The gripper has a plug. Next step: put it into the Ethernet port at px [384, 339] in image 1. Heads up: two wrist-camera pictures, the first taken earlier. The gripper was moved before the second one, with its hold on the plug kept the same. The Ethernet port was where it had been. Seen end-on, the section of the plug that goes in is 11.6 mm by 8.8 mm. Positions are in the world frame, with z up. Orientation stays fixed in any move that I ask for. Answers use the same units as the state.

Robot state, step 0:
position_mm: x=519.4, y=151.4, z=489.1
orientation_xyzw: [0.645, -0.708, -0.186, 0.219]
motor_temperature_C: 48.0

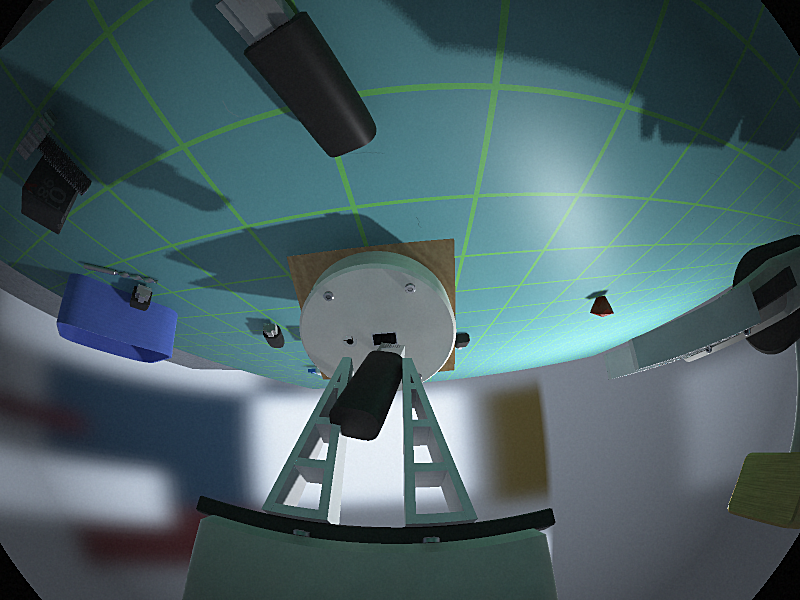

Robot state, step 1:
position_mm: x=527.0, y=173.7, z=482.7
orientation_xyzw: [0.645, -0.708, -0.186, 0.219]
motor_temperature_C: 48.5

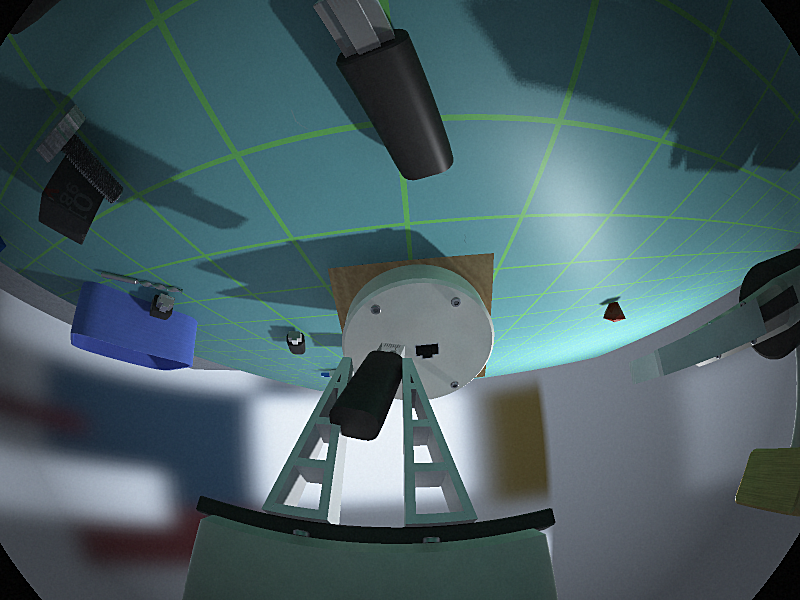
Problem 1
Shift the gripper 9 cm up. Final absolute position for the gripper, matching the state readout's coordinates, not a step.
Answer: x=527.0, y=173.7, z=572.7
